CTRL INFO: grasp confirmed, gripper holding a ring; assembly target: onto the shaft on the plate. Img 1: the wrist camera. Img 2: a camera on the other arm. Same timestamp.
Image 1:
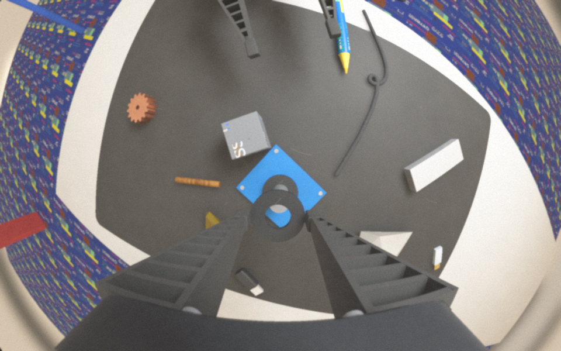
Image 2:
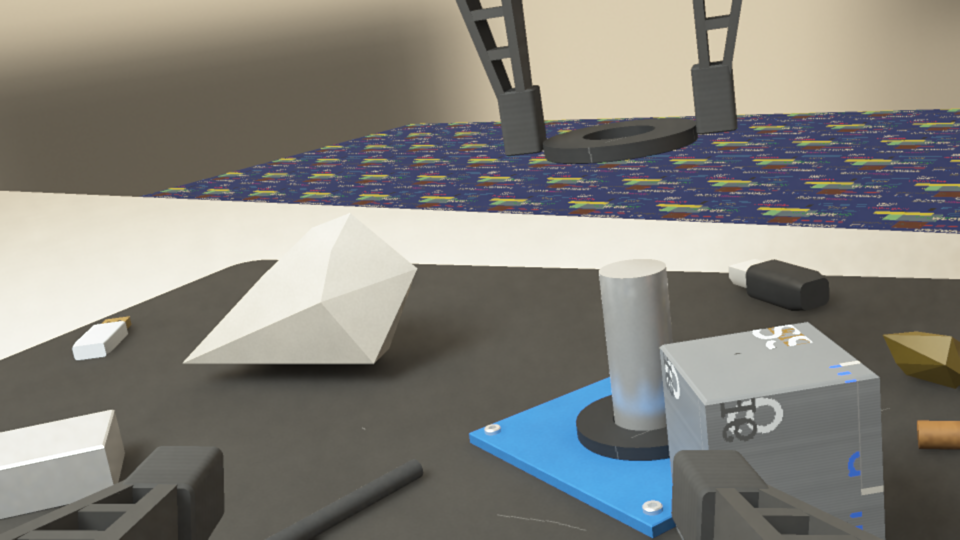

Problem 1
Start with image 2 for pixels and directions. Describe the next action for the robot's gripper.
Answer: It's lined up and straight, so push it straight on.
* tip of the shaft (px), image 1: (279, 203)
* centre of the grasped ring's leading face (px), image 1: (277, 215)
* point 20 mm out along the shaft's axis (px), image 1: (278, 209)
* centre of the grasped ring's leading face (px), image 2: (620, 147)
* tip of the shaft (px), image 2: (632, 268)
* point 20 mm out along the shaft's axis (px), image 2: (625, 200)
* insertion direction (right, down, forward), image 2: [0.13, 0.96, 0.26]
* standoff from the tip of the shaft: 35.0 mm
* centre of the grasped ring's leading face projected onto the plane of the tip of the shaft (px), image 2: (632, 267)
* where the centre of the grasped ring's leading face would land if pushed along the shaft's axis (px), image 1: (279, 203)
